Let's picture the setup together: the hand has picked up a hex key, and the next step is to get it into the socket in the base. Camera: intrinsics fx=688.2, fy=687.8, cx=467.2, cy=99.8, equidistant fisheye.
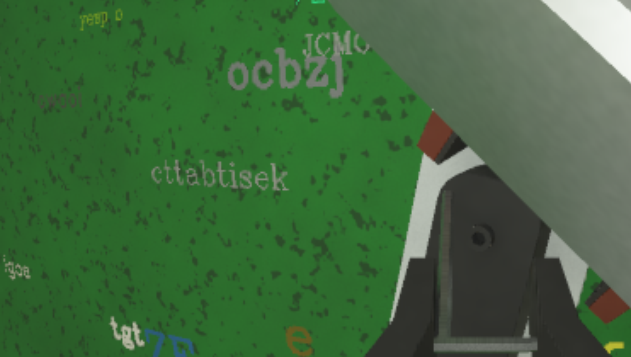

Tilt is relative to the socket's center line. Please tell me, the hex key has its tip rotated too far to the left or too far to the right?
Too far to the left.
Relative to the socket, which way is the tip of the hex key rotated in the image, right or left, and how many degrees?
Left, 18.6 degrees
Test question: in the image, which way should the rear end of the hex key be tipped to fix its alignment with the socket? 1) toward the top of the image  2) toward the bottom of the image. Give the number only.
1
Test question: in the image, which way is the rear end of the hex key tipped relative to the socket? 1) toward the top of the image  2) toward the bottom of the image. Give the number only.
2
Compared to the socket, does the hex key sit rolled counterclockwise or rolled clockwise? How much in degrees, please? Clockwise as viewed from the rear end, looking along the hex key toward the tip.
Hard to tell from this view: probably between 20.0° clockwise and 14.0° counterclockwise. A closer look or another angle would help.
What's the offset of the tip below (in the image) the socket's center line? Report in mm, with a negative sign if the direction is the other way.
-12
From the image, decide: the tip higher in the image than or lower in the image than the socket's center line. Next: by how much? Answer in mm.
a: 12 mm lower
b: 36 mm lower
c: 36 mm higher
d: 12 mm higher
d
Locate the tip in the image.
(448, 194)
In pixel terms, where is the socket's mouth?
(478, 238)
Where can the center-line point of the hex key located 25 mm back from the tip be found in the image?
(445, 254)
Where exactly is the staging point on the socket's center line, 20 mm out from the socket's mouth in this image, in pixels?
(450, 259)
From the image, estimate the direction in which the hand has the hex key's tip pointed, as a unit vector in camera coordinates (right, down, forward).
[0.00, -0.45, 0.89]
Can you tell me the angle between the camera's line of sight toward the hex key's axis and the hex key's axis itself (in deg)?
34.7°
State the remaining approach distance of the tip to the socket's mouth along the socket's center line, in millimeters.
1 mm
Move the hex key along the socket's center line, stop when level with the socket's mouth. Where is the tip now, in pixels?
(449, 193)
